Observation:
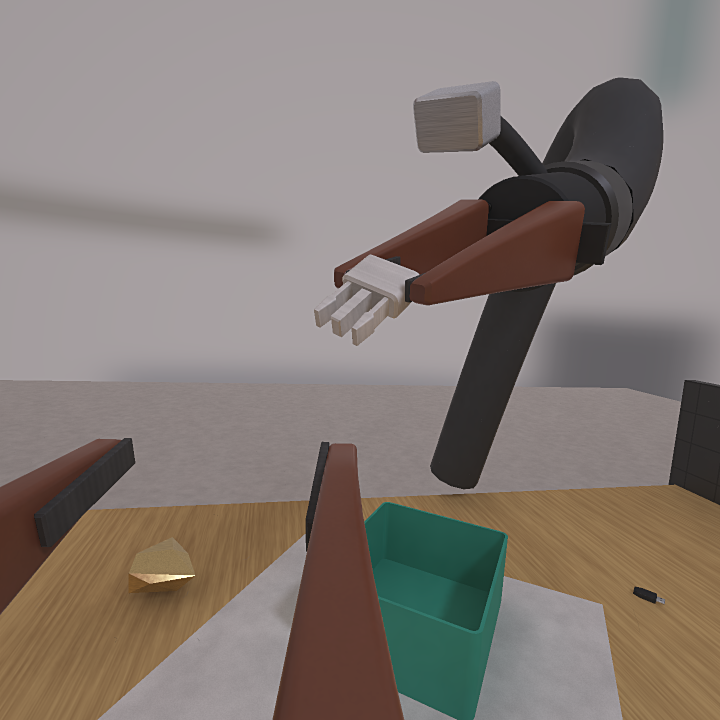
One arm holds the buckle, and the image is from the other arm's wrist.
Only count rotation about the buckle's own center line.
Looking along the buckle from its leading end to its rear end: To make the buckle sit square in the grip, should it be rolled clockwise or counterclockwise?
counterclockwise

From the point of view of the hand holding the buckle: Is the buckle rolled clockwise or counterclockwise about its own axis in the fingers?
counterclockwise
